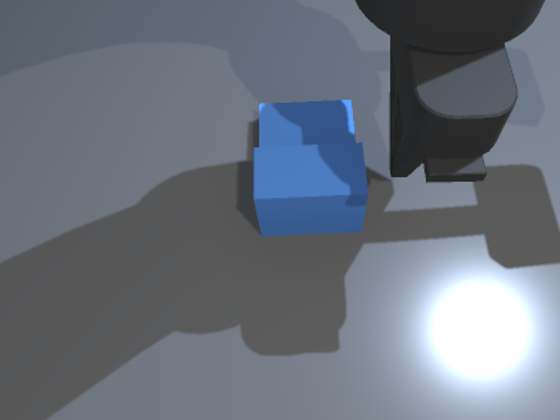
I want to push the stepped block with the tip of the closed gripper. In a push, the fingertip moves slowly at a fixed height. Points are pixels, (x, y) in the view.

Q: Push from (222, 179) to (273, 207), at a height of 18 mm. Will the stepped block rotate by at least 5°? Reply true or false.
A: true
